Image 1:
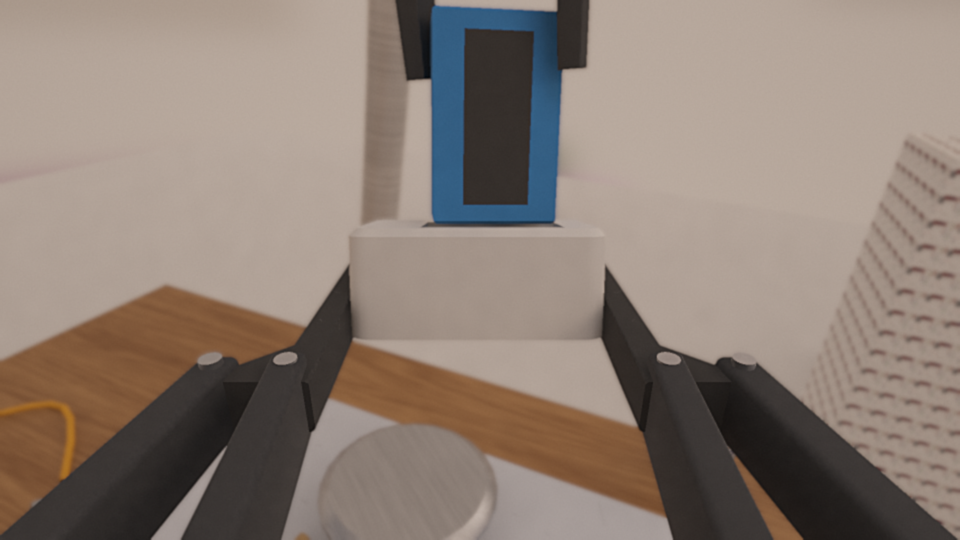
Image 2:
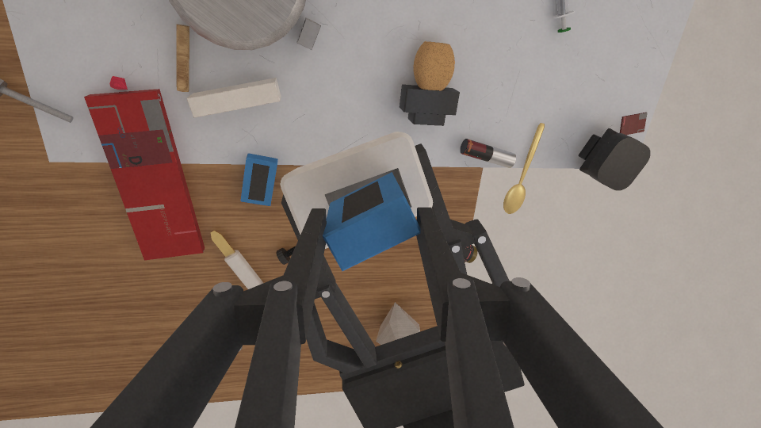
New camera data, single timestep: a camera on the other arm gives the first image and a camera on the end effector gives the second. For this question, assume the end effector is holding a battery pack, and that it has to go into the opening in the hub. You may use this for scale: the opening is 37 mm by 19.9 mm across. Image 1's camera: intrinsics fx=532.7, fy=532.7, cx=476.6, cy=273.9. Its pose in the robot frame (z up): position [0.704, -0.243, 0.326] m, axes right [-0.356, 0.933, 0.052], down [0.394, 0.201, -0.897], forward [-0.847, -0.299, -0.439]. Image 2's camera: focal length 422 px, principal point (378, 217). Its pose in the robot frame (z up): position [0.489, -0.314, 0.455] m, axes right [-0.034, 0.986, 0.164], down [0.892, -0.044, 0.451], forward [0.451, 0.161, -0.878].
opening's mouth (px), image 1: (491, 224)
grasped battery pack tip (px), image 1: (490, 220)
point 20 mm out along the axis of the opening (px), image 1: (491, 150)
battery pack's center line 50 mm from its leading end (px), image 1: (495, 24)
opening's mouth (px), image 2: (368, 200)
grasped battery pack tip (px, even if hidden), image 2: (368, 201)
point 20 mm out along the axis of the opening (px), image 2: (368, 209)
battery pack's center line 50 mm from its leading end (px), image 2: (372, 233)
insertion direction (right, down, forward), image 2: [-0.02, -0.21, 0.98]
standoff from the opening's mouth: 1.1 mm
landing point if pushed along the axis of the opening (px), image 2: (368, 200)
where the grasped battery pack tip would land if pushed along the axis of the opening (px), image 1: (490, 224)

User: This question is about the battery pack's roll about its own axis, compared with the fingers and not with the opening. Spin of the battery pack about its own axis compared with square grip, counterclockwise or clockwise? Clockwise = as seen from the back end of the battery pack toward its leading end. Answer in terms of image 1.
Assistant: counterclockwise

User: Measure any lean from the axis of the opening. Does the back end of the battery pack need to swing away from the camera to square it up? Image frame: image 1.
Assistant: Yes

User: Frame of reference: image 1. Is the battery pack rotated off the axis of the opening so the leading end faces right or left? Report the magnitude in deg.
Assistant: left, 1°

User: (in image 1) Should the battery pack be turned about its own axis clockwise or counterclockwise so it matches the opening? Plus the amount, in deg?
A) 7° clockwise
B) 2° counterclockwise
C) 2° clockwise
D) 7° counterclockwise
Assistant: A
